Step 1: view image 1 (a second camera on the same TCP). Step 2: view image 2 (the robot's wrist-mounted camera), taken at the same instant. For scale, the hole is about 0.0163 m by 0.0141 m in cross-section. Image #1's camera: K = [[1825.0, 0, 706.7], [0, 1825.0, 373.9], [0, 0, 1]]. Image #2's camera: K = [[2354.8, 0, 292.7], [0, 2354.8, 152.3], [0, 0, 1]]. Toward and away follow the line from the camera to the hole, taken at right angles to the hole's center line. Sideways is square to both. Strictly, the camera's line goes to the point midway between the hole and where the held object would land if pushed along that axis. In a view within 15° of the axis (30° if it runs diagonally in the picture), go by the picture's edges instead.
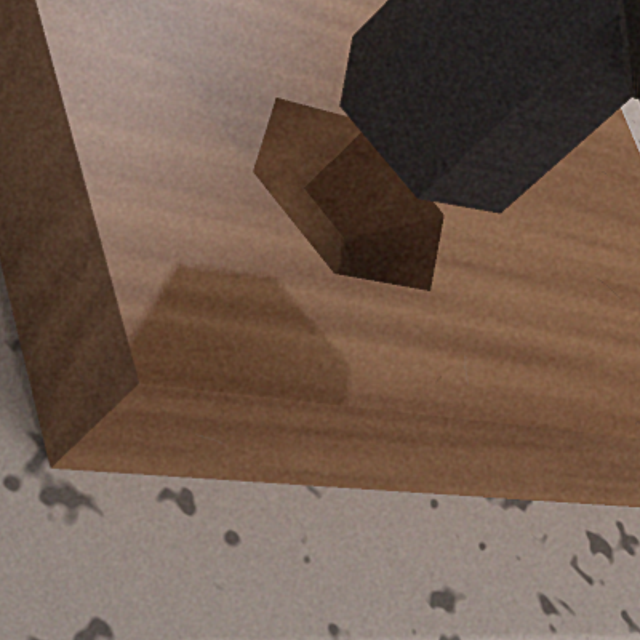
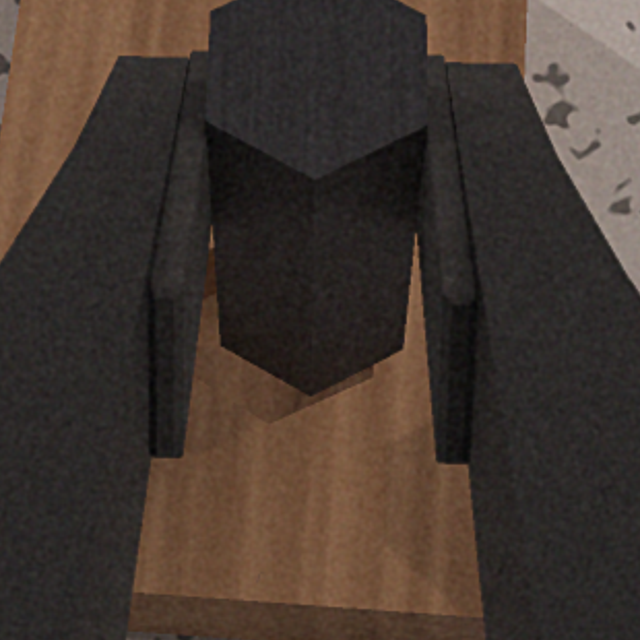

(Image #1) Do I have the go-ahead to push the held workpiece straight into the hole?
No. Twist the held workpiece 3° clockwise, as seen from its back end. Move the held workpiece 4.0 mm further from the camera. Then push it straight in.
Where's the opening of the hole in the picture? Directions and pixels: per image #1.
(353, 194)
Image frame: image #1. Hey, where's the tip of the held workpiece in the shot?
(426, 125)
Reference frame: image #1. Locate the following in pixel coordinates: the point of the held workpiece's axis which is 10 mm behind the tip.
(531, 25)
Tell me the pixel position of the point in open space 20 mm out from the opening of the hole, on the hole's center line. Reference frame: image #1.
(550, 6)
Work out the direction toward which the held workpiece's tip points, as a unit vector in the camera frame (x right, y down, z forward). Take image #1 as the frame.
[-0.69, 0.52, 0.50]
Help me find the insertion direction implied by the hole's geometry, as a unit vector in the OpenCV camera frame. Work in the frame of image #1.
[-0.69, 0.52, 0.50]
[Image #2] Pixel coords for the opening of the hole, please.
(277, 317)
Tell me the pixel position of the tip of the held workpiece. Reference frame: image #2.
(312, 299)
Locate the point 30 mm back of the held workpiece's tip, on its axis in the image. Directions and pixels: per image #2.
(317, 75)
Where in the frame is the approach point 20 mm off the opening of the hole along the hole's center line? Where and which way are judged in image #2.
(276, 190)
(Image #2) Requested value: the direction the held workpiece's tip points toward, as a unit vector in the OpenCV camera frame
[0.00, 0.47, 0.88]
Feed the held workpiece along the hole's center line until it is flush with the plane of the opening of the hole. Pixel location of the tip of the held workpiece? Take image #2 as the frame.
(311, 359)
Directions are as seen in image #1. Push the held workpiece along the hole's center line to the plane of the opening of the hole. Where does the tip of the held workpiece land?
(328, 219)
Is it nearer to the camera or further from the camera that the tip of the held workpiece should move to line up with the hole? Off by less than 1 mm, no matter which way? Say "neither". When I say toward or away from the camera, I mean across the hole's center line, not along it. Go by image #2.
further
